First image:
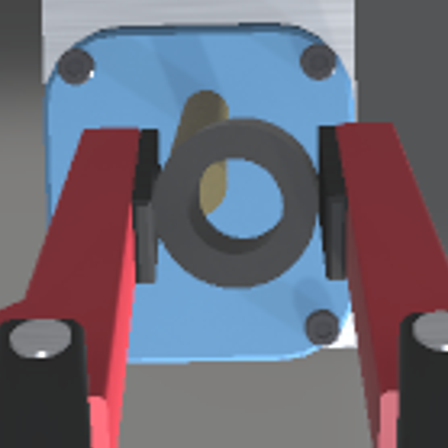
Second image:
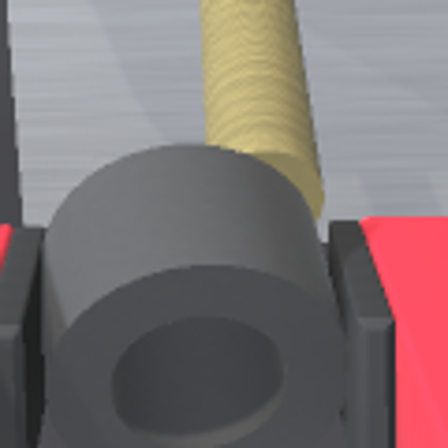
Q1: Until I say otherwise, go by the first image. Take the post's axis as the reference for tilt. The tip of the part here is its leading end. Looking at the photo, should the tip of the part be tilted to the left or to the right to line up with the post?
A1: To the left.

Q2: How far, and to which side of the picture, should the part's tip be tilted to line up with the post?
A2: 5° to the left

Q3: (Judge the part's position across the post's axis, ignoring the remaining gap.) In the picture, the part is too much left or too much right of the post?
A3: Too much right

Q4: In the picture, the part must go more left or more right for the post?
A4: More left

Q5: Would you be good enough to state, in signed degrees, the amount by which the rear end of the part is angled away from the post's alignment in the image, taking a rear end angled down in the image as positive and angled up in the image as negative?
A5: -3°

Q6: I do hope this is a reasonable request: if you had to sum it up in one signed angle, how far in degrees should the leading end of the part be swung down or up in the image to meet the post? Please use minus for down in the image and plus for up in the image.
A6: +3°

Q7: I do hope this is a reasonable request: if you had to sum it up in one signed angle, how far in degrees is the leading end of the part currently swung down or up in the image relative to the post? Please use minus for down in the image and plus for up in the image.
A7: -3°
